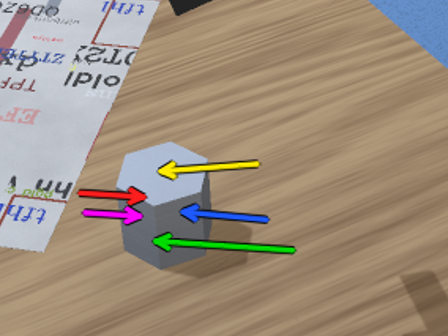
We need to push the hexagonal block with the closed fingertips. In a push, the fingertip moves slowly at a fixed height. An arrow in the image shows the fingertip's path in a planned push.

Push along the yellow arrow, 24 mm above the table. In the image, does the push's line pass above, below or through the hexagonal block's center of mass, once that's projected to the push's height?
Above it

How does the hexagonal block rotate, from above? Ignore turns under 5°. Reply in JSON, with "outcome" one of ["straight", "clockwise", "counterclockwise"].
{"outcome": "counterclockwise"}
